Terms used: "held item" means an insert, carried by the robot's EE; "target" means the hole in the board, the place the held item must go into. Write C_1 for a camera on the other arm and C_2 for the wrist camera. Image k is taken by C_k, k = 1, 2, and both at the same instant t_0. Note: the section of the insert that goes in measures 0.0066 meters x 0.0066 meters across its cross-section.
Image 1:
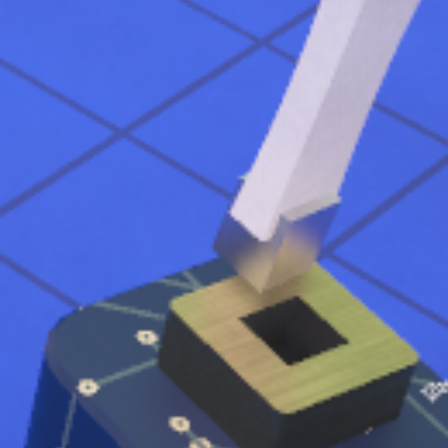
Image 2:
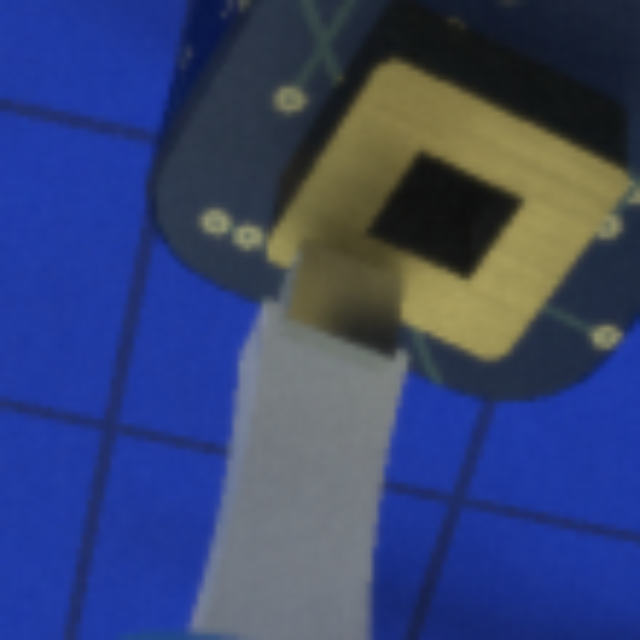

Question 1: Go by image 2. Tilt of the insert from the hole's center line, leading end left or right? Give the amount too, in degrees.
right, 1°
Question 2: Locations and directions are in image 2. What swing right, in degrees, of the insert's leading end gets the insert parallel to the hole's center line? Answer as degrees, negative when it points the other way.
-1
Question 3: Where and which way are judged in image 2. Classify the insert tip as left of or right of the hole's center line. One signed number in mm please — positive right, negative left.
-5.9
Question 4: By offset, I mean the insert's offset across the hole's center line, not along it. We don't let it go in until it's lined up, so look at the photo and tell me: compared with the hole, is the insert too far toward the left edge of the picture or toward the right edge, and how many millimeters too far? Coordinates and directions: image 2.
Toward the left edge, 5.9 mm
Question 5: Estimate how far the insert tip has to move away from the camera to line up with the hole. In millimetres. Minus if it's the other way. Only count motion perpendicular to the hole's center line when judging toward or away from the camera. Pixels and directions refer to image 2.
-6.6
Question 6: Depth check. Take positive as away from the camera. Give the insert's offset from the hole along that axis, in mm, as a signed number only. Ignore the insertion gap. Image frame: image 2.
+6.6
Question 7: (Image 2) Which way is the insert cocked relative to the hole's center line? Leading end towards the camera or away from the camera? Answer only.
away
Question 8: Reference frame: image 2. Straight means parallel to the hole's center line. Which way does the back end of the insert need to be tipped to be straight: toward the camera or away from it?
The back end needs to be tipped away from the camera.
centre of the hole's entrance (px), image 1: x=293, y=330
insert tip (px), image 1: x=260, y=260
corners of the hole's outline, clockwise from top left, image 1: x=237, y=318, x=298, y=295, x=350, y=342, x=289, y=366
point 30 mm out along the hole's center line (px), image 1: x=375, y=54
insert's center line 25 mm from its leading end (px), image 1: x=350, y=47
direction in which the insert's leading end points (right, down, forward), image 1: [-0.15, 0.71, 0.69]
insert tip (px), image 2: x=334, y=299
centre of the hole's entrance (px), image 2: x=444, y=216
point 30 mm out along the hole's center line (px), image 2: x=413, y=578
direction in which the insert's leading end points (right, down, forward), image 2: [0.04, -0.55, 0.83]
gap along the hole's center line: 0.6 mm
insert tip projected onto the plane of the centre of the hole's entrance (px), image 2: x=335, y=293
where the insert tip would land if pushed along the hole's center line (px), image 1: x=259, y=265
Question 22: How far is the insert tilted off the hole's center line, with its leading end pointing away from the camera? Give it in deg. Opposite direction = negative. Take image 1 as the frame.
1
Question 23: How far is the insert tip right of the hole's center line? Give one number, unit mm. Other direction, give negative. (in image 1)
-4.5
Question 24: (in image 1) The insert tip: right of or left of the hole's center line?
left
